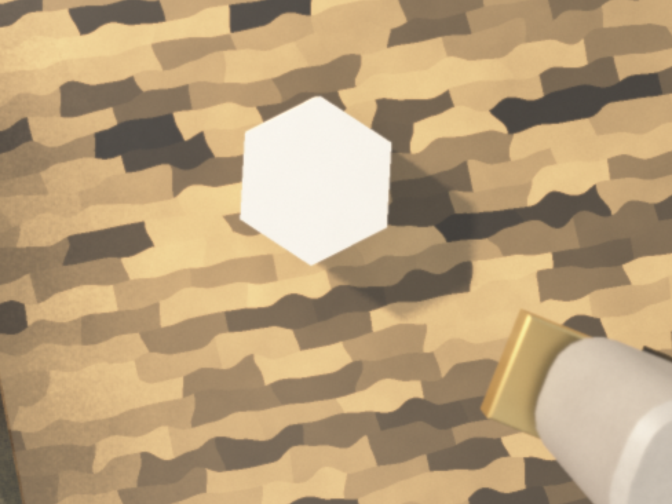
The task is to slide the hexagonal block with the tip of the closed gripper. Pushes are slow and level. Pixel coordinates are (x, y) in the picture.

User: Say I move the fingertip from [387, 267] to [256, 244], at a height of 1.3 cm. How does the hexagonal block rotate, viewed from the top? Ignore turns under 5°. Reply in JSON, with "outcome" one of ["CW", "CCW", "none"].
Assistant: {"outcome": "CW"}
